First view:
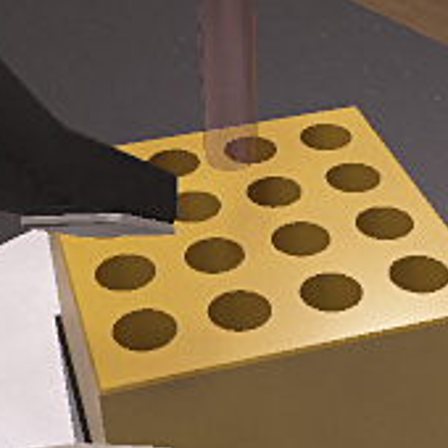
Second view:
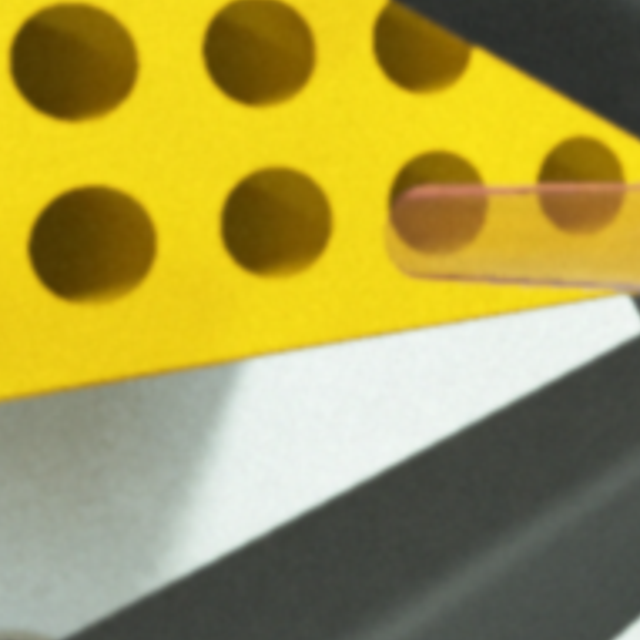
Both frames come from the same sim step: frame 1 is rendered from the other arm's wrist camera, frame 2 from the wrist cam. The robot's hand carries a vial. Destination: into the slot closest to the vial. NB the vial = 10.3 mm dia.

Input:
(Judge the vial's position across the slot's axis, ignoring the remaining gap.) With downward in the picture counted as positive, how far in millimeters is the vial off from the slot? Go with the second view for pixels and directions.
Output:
+1.1 mm
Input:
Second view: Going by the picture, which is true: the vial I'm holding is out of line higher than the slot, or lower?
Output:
lower
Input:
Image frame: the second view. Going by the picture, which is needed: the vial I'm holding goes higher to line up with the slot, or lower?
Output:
higher
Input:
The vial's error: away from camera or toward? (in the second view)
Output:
Toward the camera.
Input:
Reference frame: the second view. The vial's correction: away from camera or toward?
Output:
Away from the camera.
